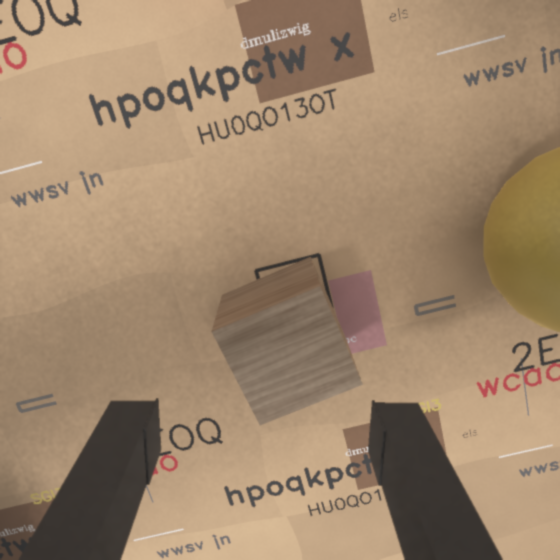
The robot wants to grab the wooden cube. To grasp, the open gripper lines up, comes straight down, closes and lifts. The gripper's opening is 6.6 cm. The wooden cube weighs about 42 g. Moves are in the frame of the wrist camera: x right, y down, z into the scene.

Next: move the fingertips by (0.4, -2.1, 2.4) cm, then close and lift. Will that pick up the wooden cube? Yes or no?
Yes

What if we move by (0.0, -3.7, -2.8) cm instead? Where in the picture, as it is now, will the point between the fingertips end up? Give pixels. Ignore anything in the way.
(262, 312)

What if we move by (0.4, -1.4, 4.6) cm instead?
(278, 357)

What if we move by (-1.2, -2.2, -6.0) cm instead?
(194, 400)
